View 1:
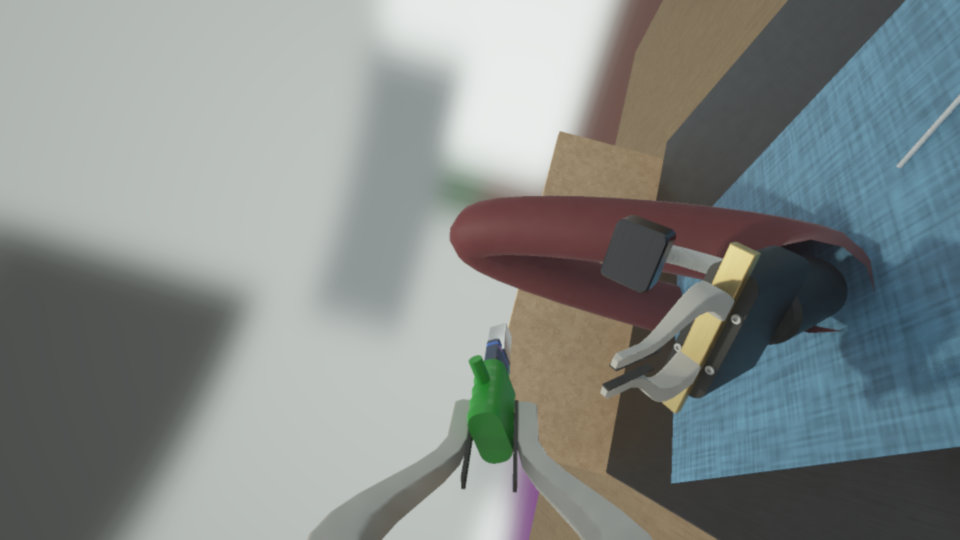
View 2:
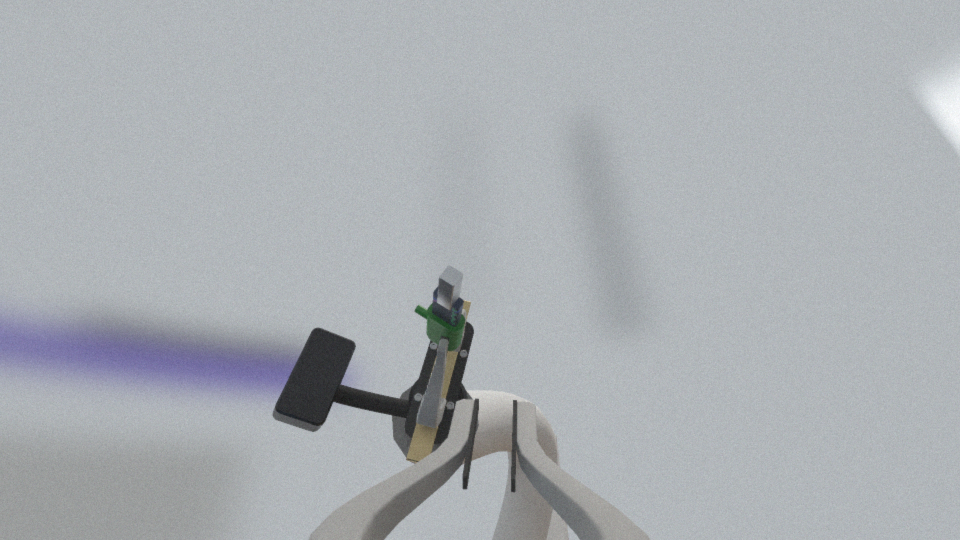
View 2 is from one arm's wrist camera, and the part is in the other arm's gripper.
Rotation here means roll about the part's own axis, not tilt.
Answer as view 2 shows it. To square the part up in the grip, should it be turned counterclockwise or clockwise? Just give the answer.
counterclockwise
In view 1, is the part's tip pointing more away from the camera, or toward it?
away
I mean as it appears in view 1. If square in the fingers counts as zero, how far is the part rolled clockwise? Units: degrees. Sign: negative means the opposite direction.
-19
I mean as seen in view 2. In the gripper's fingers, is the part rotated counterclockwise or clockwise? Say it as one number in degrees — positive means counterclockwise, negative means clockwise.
-19
